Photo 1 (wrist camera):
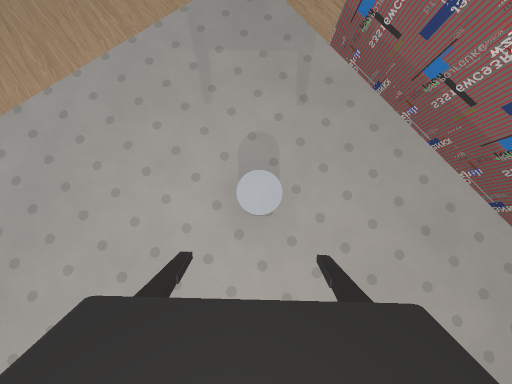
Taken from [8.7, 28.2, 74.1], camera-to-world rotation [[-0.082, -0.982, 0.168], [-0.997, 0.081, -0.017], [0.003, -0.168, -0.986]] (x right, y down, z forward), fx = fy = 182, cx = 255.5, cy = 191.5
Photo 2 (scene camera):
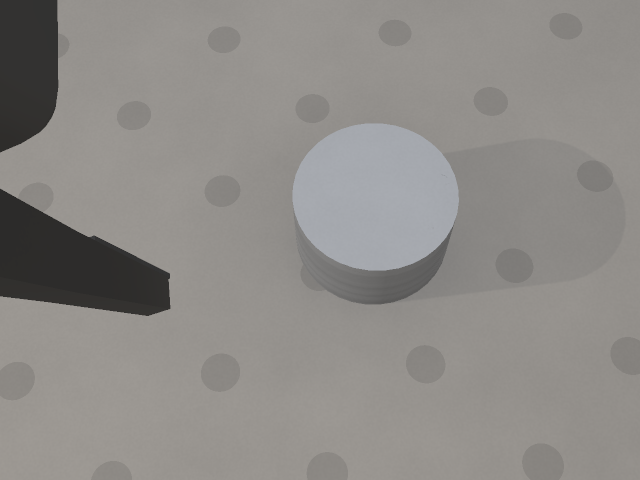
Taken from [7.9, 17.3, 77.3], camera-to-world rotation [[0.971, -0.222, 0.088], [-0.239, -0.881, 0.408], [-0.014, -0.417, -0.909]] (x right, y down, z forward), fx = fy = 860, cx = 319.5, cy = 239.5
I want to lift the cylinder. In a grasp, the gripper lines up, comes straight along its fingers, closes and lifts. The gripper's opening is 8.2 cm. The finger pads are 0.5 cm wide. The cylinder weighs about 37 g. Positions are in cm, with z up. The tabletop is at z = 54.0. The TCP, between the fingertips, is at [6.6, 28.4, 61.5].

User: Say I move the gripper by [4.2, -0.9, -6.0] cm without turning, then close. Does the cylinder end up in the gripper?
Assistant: Yes.

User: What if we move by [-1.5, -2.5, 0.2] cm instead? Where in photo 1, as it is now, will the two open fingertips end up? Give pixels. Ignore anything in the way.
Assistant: [230, 275] and [358, 278]

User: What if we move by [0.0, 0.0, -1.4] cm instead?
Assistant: [199, 251] and [310, 254]
